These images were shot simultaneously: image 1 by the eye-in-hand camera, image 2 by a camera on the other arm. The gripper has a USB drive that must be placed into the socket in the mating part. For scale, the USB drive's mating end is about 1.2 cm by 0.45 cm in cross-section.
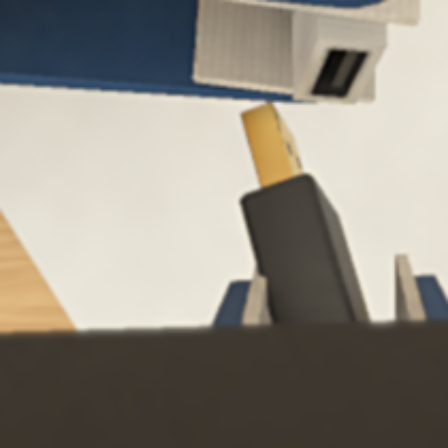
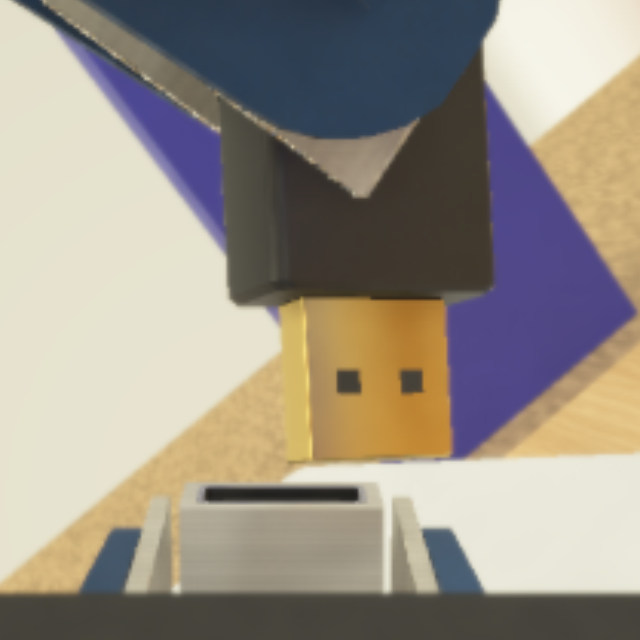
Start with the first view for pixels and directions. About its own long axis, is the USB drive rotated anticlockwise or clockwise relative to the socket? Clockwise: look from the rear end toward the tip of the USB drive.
anticlockwise

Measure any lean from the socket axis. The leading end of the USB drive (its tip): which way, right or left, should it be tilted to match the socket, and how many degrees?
Right, 14°

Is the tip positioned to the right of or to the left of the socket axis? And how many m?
0.0094 m left

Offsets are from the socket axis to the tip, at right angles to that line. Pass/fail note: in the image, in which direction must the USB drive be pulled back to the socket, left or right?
Right

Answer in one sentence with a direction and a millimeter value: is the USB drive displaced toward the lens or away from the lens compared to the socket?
It is displaced 4.8 mm away from the lens.

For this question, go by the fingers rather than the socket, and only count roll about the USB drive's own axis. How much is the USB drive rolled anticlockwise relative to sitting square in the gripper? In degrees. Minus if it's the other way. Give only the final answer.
11
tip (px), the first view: (267, 123)
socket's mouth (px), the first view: (338, 74)
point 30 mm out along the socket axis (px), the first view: (344, 295)
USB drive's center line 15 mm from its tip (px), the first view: (296, 225)
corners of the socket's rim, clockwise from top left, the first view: (329, 47), (369, 51), (345, 98), (308, 94)
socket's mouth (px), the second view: (281, 494)
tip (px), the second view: (370, 460)
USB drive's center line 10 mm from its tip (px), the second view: (363, 327)
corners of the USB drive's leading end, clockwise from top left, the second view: (285, 464), (311, 462), (454, 456), (423, 459)
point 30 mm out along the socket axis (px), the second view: (281, 111)
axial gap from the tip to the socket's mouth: 0.0047 m
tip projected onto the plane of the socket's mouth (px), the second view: (369, 521)
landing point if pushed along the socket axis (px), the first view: (267, 92)

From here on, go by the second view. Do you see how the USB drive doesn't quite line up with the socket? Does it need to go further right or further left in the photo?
It needs to go further left.

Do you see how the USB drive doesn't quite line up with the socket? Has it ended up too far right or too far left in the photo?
It's ended up too far right.

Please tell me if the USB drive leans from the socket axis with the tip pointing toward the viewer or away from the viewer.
toward

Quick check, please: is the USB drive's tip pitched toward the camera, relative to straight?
Yes
